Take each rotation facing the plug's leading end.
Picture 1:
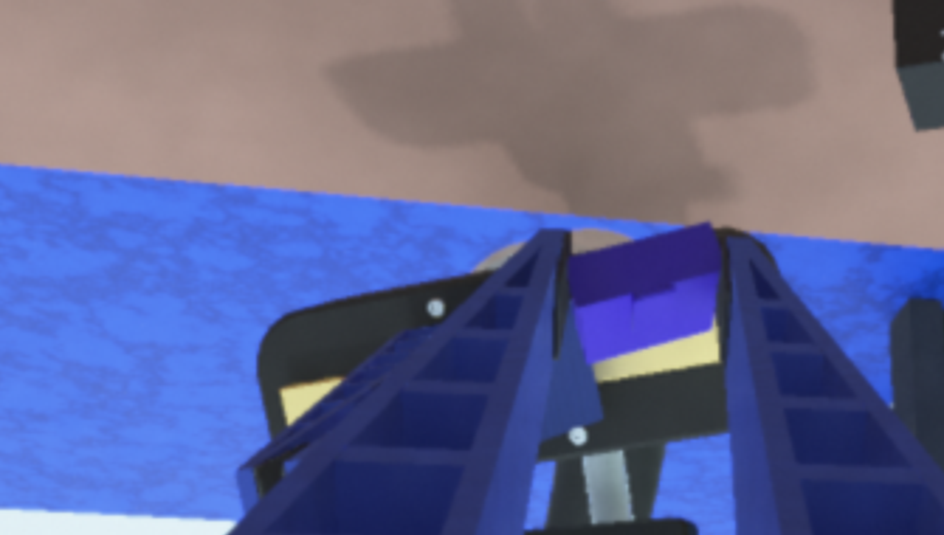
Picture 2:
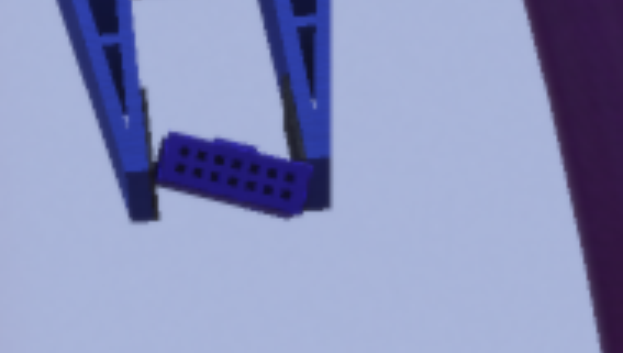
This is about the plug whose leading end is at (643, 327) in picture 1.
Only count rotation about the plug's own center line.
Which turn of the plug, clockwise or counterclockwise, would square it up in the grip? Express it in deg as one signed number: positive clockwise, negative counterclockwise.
-19
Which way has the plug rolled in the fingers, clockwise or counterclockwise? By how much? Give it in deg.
clockwise, 19°
